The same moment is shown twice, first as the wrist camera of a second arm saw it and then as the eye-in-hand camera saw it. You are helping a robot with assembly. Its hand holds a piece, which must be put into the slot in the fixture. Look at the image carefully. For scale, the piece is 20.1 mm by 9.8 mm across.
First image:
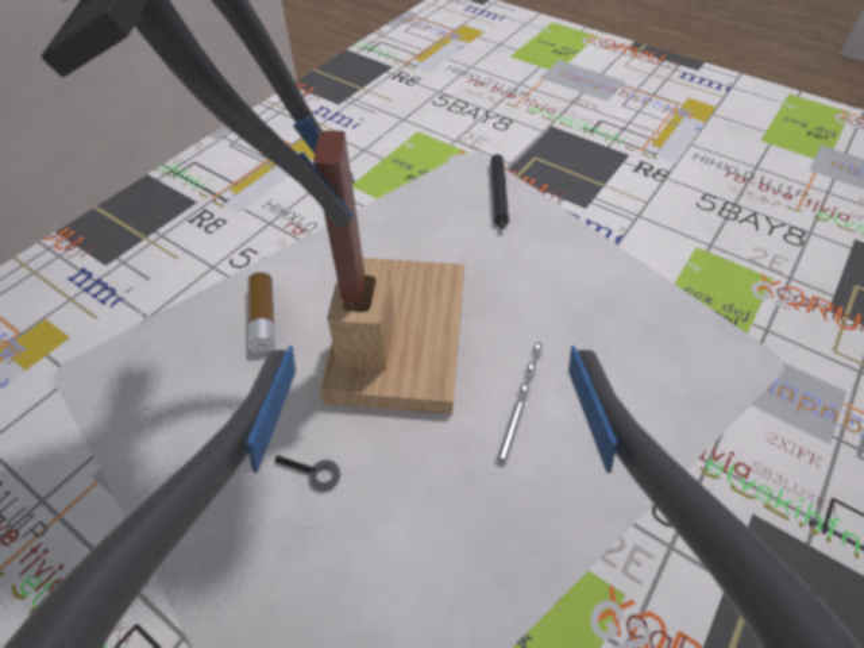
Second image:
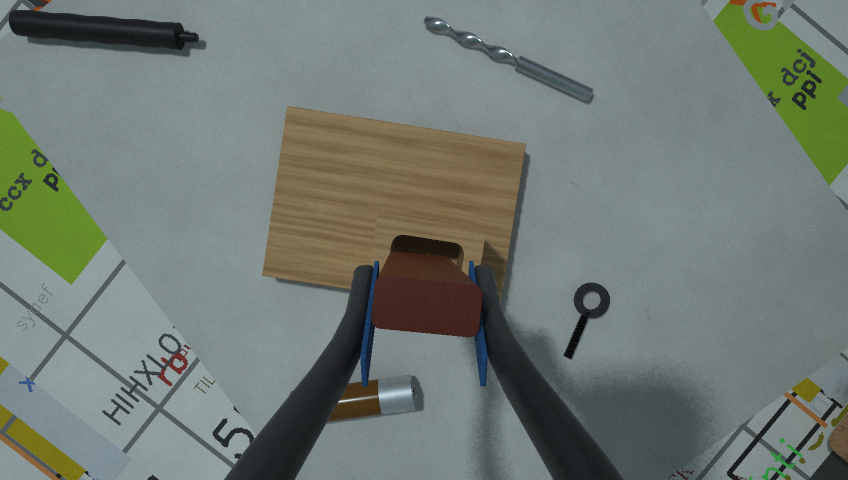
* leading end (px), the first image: (353, 284)
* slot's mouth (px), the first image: (359, 293)
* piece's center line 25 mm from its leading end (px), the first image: (346, 247)
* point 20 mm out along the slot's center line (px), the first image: (355, 264)
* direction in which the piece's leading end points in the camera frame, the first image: [0.00, 0.60, 0.80]
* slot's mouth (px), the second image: (426, 259)
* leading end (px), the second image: (418, 269)
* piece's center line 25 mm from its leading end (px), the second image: (420, 277)
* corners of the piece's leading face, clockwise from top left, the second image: (389, 250), (451, 257), (448, 287), (385, 281)
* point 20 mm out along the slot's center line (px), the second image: (426, 264)
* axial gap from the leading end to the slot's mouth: 3.5 mm
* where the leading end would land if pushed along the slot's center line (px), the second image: (418, 268)
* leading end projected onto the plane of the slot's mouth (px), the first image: (353, 289)
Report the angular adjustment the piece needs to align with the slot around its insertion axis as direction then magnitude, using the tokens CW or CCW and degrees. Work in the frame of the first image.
CW 3
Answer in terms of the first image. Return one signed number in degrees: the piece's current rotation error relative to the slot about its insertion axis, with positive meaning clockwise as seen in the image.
-3
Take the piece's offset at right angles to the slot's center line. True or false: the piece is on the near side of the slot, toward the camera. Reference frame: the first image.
False
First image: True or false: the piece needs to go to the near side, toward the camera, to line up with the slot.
True
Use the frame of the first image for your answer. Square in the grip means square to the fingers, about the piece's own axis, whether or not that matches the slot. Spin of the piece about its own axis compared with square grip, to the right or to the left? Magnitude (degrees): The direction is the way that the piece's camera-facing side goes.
6 deg left
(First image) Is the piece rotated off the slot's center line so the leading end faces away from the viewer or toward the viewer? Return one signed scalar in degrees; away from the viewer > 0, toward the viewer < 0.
1
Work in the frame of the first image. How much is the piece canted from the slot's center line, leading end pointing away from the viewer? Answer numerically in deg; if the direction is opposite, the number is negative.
1
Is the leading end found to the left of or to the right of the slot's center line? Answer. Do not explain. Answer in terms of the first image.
left
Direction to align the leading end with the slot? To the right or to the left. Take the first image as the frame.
right
